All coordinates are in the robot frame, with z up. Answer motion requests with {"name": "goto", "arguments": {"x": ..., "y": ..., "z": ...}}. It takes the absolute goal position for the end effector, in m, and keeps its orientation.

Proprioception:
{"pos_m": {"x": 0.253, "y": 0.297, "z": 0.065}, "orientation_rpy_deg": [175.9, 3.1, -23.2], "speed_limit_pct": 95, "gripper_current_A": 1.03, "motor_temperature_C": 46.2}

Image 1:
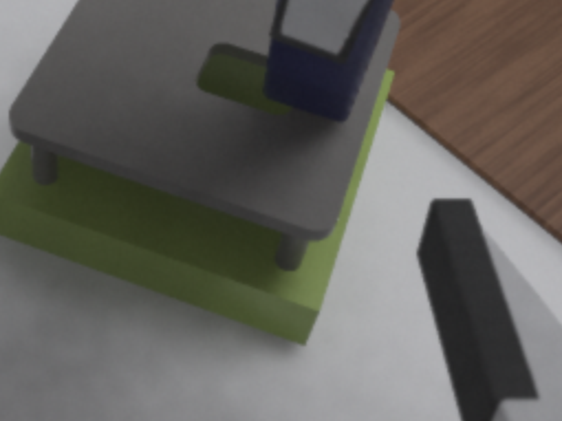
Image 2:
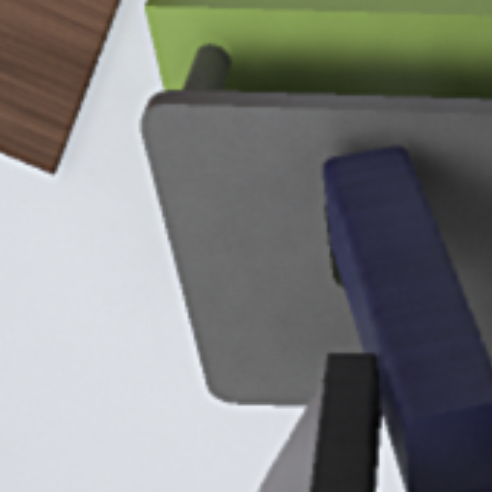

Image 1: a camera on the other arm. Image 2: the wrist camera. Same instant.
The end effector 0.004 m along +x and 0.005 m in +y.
{"name": "goto", "arguments": {"x": 0.257, "y": 0.302, "z": 0.065}}
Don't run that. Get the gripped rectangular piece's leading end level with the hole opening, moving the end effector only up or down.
{"name": "goto", "arguments": {"x": 0.253, "y": 0.297, "z": 0.061}}
